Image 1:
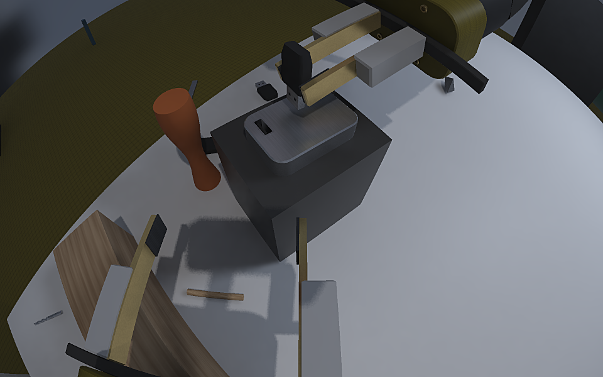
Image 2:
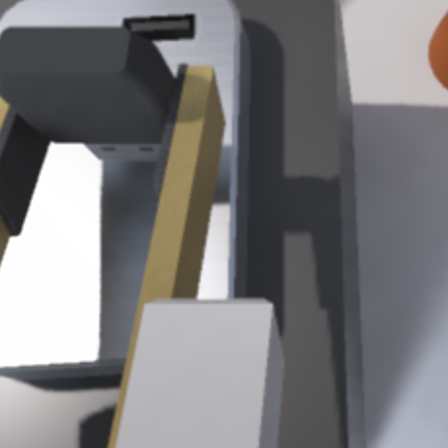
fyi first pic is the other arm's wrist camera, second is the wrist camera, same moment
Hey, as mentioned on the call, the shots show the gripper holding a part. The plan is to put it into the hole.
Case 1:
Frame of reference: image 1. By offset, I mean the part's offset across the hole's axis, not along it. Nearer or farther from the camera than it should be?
farther

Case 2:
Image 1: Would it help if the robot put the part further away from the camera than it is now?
No

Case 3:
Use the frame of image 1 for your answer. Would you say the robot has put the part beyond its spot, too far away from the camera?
Yes

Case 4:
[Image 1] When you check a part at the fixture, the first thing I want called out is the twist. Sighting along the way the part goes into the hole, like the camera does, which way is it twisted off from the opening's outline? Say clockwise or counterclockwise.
clockwise

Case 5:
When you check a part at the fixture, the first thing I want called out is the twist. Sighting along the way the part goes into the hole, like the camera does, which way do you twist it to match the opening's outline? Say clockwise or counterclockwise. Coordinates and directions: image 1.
counterclockwise

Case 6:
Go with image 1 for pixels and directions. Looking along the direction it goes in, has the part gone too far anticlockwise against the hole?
No

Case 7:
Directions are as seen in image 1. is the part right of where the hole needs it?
yes

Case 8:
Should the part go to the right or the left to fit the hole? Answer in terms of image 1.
It should go to the left.
